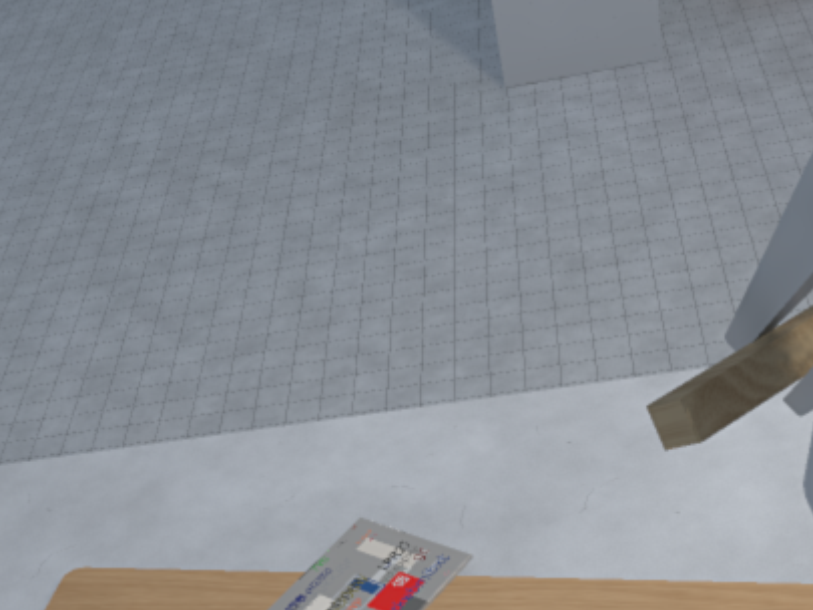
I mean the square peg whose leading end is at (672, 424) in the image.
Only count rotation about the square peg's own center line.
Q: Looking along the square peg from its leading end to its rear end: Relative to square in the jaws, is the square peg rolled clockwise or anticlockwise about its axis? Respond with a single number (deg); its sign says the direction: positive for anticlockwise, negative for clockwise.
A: -26

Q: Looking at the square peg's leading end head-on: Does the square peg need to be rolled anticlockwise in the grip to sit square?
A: Yes

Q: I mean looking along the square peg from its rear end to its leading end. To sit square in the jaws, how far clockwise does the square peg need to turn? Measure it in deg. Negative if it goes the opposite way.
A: 26

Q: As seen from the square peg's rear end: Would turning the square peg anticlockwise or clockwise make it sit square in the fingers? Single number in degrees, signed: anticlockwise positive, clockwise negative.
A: -26
